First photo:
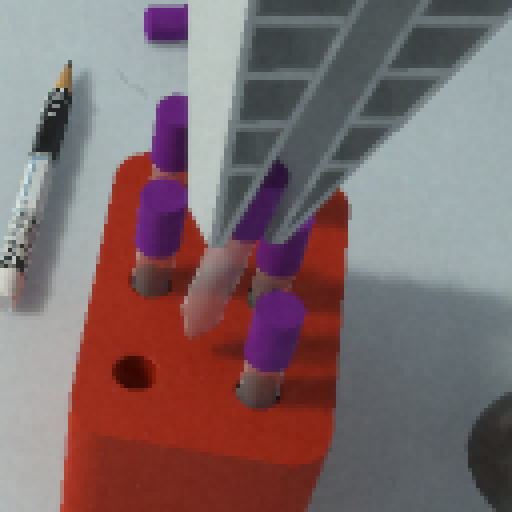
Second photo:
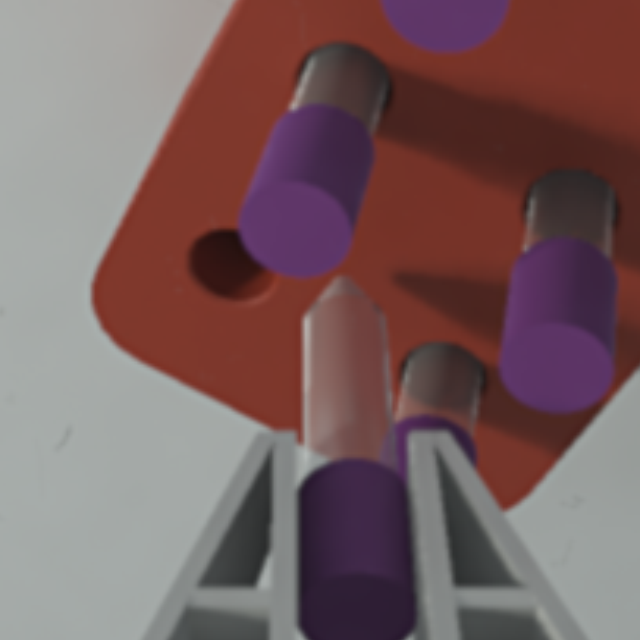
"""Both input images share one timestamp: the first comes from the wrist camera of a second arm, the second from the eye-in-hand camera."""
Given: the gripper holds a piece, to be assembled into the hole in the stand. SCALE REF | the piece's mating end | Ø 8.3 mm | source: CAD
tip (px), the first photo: (190, 336)
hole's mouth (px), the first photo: (136, 371)
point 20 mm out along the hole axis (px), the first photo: (145, 309)
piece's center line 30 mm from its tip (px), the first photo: (236, 233)
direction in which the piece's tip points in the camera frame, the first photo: [-0.22, 0.55, 0.80]
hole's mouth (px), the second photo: (232, 267)
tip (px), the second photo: (343, 283)
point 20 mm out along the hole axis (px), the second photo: (188, 383)
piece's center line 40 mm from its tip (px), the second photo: (354, 562)
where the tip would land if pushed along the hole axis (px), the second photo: (349, 260)
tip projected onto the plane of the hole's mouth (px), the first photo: (188, 349)
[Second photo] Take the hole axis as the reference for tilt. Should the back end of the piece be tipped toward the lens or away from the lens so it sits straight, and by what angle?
Away from the lens, 3°
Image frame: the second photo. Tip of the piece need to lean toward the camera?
Yes
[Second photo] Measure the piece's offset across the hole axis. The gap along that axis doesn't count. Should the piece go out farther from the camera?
Yes
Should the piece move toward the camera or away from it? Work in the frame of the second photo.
away
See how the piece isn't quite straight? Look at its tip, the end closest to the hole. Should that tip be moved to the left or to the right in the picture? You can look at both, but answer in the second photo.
Right
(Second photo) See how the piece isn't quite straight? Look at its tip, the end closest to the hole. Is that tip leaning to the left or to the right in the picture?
Left
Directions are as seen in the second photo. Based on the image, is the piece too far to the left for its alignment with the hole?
No
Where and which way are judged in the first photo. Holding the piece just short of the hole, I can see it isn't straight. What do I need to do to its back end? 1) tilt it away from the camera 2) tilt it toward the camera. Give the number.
2
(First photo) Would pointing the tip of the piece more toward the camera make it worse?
Yes
